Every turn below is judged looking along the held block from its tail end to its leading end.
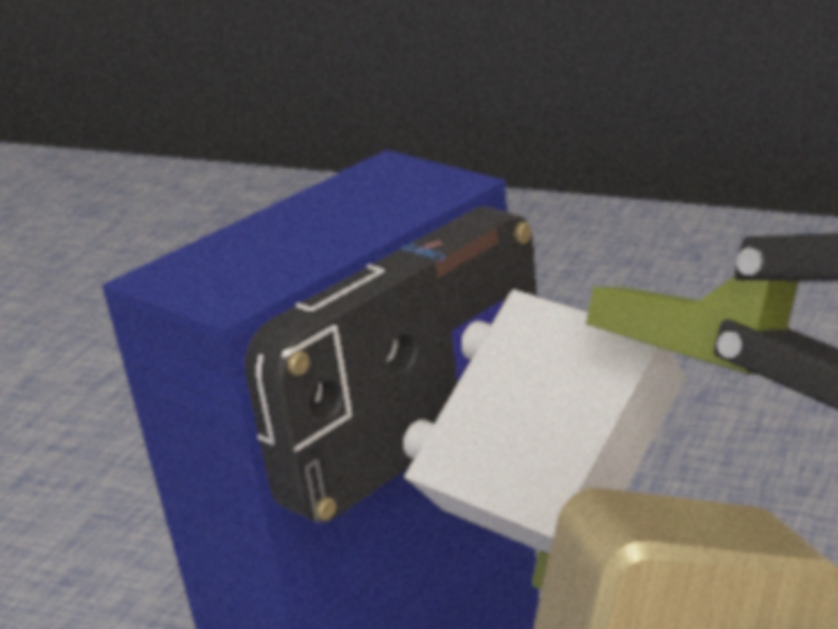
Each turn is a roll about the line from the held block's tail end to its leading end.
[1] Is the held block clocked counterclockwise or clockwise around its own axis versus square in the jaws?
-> Clockwise
